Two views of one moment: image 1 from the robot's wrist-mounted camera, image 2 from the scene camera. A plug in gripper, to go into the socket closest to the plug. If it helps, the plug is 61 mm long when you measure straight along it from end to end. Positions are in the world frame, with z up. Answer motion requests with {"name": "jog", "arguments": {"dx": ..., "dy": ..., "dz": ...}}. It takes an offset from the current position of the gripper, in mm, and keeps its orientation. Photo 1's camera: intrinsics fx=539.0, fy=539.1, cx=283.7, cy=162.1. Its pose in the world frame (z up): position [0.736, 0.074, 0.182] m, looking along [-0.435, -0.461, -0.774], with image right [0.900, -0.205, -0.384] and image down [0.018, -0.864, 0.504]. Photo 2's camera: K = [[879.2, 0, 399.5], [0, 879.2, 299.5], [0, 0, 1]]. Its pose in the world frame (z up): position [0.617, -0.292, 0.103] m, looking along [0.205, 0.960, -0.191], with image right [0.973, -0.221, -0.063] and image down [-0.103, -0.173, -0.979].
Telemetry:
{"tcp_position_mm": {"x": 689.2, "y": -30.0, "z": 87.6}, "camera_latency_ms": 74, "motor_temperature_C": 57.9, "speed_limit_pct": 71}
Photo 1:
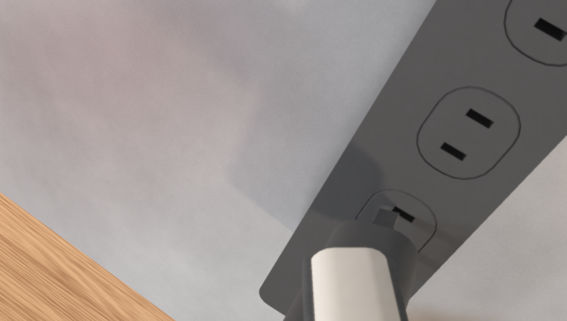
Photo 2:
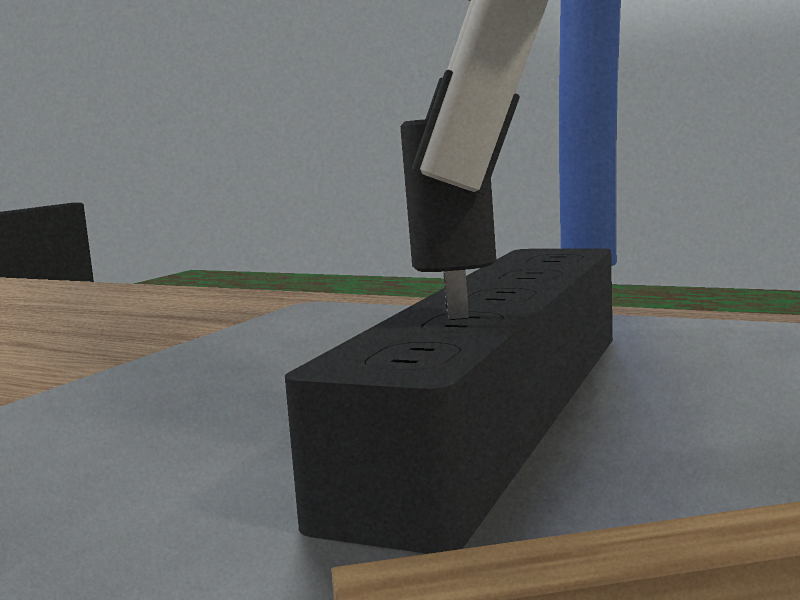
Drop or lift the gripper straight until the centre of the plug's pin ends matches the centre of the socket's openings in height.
{"name": "jog", "arguments": {"dx": 0.0, "dy": 0.0, "dz": -2.0}}
